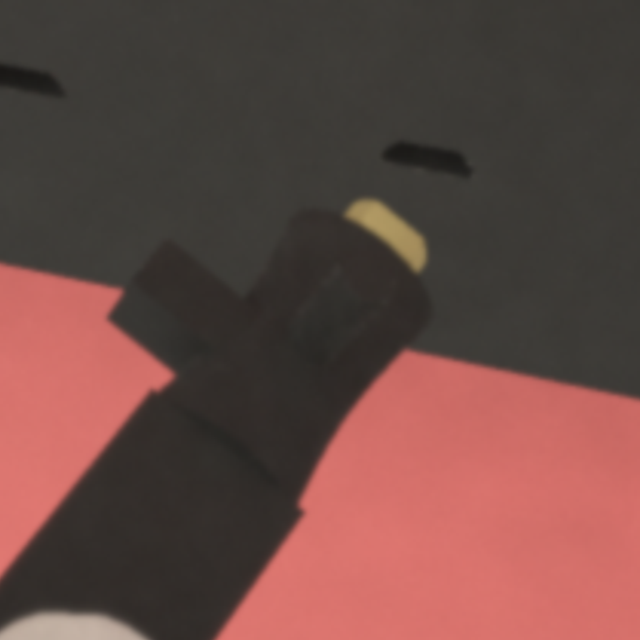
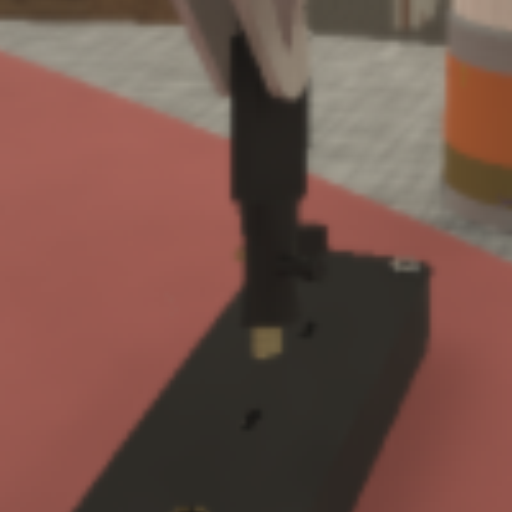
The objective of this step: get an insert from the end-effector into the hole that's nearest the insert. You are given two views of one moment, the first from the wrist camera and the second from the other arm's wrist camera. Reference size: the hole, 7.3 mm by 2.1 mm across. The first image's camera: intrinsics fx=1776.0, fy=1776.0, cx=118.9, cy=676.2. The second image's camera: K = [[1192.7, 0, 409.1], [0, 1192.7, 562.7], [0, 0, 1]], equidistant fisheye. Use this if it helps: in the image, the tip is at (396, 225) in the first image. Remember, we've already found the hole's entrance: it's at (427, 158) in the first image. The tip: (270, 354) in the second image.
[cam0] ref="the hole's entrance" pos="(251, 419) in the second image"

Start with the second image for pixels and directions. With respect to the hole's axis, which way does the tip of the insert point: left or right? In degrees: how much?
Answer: Left, 2 degrees
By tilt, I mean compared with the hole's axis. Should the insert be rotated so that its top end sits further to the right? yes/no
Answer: no
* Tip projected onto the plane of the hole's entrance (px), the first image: (432, 112)
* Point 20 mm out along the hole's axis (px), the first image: (373, 327)
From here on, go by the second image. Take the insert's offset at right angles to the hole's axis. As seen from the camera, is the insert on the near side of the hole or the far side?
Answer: near
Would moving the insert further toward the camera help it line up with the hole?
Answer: No
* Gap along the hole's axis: 13.7 mm
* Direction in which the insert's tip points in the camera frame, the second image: [-0.03, 0.90, 0.44]
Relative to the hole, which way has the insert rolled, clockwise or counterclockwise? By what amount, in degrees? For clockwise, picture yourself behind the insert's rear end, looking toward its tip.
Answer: Clockwise, 24 degrees
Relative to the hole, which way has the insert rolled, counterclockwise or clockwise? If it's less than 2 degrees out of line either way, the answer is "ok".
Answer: Clockwise
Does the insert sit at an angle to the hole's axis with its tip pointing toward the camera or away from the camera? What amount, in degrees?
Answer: Toward, 15 degrees
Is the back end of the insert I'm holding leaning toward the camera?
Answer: No.
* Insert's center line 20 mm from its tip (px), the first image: (259, 406)
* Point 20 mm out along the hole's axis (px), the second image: (245, 318)
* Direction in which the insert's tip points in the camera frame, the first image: [0.52, -0.71, 0.48]
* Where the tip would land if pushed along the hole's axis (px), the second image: (273, 422)
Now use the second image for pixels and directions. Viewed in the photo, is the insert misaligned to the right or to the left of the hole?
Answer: Right
